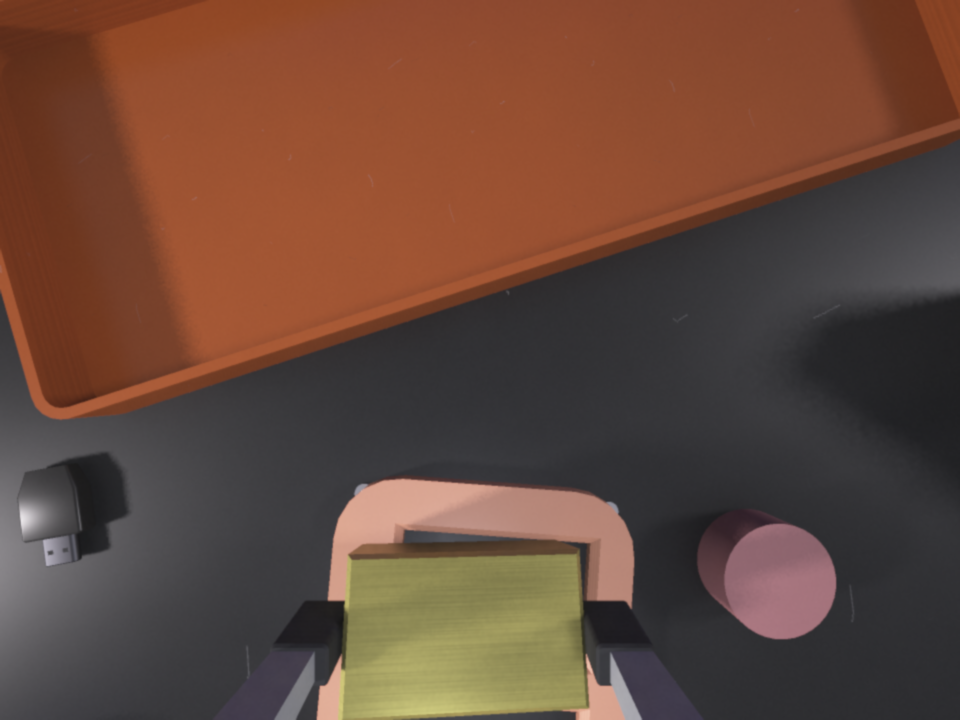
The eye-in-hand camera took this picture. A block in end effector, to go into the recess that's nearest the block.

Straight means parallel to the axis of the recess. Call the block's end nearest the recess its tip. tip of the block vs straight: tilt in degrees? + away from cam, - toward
+12.8°

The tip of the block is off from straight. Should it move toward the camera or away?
toward

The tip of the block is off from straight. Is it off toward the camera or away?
away

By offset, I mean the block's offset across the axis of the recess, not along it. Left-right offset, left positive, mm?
7.9 mm

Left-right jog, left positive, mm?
-7.9 mm

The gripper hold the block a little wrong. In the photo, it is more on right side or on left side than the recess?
Left side

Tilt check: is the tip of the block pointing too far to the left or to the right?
left

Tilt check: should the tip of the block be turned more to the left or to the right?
right

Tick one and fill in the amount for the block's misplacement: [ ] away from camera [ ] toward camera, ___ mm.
Toward camera, 0.9 mm

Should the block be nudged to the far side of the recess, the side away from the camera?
Yes

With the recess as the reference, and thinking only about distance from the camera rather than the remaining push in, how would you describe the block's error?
Closer to the camera than the target

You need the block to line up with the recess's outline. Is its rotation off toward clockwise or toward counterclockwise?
It's off toward counterclockwise.
